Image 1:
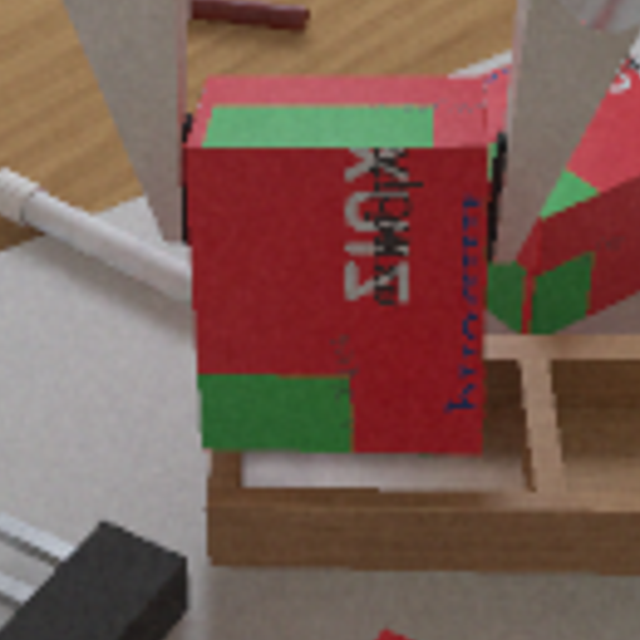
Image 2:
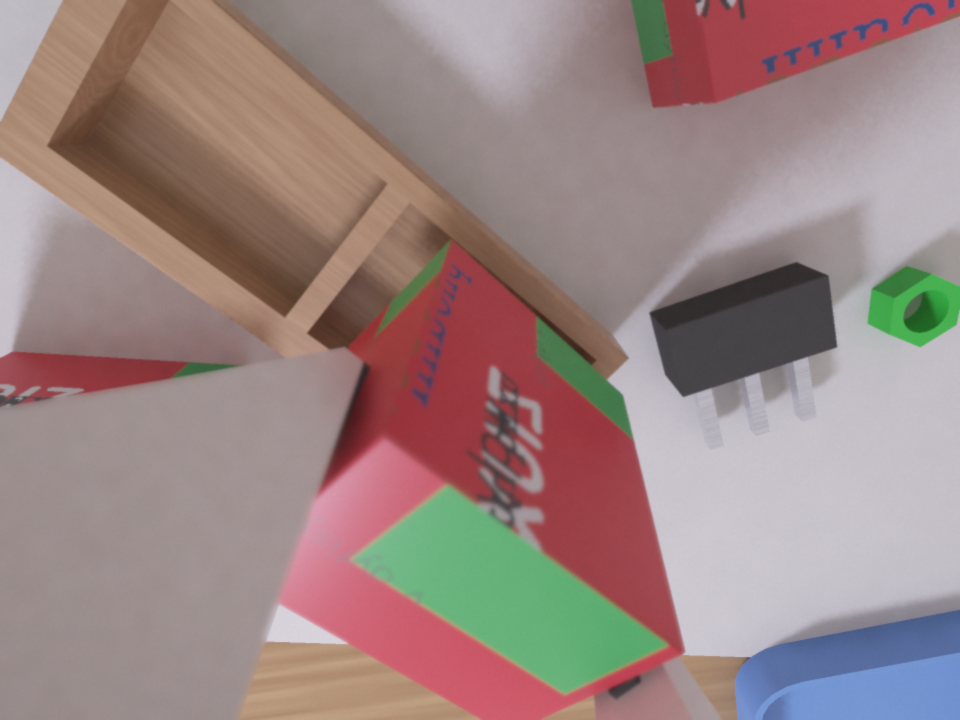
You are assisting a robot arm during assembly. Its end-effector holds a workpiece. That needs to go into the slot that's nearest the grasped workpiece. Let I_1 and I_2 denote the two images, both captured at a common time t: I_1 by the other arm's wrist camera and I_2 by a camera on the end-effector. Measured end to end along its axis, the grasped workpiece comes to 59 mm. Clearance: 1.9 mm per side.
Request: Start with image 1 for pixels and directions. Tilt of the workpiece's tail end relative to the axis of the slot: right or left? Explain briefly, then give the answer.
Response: Leading end at (344, 405)
50 mm back along its center line: (340, 159)
If it were straight, that would be at (347, 185)
The difference has a component of 7.9 px left
At about 5.84 px/mm, that's 7.9 / 5.84 = 1.4 mm
Its tail end leans asin(1.4 / 50) = 2° that way, so its leading end points right
Answer: Left
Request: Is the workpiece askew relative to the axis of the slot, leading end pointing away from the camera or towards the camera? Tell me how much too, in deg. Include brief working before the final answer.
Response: If it were straight, the workpiece would be seen about 48° from end-on
It's seen about 59° from end-on
Its tail end leans 59 - 48 = 11° away from the camera, so its leading end points towards the camera
Answer: Towards, 11 degrees
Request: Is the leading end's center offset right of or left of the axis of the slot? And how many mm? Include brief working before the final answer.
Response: Leading end at (344, 405), slot at (383, 420)
Gap along the axis ≈ 5.8 mm
Pushed straight in, it lands at (344, 428)
Its miss has a component of 39.0 px left
Scale that way ≈ 5.32 px/mm
Offset = 39.0 / 5.32 = 7.3 mm
Answer: Left, 7.3 mm
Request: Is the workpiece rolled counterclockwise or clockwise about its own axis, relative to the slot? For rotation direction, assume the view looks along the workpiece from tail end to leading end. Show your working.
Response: Across its leading end, its midline runs from (211, 403) to (480, 407)
Matched to the slot, that would run from (211, 406) to (480, 404)
So it's rolled about 3° clockwise
Answer: Clockwise
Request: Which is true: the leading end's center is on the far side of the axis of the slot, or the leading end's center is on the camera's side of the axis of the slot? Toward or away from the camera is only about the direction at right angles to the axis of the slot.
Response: Camera's side
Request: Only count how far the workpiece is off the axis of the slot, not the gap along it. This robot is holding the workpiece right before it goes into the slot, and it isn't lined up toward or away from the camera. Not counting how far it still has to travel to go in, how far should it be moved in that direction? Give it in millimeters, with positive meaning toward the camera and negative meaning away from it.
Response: -2.6 mm
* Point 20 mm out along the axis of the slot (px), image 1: (386, 338)
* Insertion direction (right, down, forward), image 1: [0.04, 0.80, 0.60]
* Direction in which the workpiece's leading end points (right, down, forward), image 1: [0.05, 0.90, 0.44]
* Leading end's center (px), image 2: (487, 369)
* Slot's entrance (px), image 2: (454, 347)
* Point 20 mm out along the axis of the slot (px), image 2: (452, 384)
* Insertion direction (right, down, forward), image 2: [-0.03, -0.38, 0.92]
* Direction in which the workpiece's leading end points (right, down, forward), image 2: [0.07, -0.52, 0.85]
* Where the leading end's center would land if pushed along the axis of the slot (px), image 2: (486, 358)
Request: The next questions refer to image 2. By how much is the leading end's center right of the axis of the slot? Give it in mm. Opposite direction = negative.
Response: 7.1
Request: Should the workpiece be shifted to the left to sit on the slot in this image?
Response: Yes
